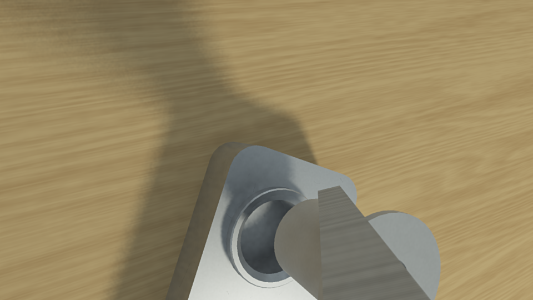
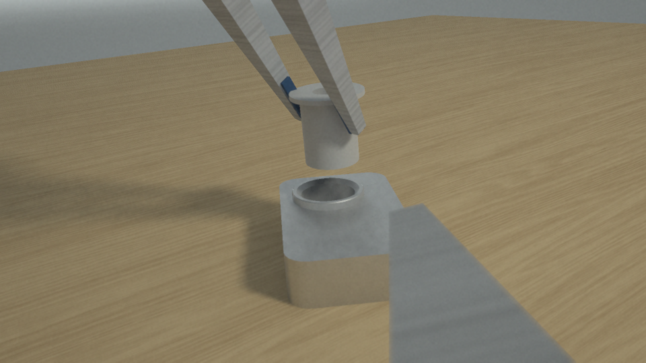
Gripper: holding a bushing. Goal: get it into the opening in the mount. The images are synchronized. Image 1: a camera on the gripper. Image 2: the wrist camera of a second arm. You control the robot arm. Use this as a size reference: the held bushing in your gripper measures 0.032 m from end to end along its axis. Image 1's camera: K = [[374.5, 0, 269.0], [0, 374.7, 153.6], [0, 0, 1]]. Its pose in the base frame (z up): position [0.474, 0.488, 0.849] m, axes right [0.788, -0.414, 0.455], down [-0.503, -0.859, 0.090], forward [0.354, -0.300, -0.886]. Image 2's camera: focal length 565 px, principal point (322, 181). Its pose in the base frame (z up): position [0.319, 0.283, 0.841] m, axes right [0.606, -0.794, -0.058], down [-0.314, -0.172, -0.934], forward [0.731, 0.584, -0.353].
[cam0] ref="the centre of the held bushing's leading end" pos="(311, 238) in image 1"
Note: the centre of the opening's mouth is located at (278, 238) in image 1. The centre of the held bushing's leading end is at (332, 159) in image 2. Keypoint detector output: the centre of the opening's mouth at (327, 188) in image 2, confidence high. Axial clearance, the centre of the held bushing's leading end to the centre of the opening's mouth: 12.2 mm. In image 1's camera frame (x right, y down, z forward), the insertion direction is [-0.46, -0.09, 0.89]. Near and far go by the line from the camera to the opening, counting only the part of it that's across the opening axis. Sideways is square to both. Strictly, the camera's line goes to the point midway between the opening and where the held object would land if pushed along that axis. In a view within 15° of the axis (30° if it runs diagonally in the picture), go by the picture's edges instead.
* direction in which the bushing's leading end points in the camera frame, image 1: [-0.42, -0.12, 0.90]

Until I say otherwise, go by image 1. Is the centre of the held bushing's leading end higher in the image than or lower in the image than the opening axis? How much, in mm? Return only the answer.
4.8 mm higher

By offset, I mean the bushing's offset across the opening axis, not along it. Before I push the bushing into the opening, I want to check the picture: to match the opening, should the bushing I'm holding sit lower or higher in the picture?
lower
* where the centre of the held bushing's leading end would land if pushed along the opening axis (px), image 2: (333, 185)
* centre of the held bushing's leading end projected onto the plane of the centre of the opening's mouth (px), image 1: (290, 227)

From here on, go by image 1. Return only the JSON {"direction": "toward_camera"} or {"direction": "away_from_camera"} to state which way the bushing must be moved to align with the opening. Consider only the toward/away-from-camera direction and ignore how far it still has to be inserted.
{"direction": "toward_camera"}
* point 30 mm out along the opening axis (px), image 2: (324, 124)
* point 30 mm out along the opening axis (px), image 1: (336, 274)

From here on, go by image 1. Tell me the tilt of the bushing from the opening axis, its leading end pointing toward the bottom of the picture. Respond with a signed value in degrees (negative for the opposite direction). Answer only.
-3
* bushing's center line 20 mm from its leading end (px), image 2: (328, 116)

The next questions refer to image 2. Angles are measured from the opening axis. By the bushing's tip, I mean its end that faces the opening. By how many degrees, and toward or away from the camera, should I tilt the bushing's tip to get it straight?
2 degrees, toward the camera.

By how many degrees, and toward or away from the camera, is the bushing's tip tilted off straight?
2 degrees, away from the camera.
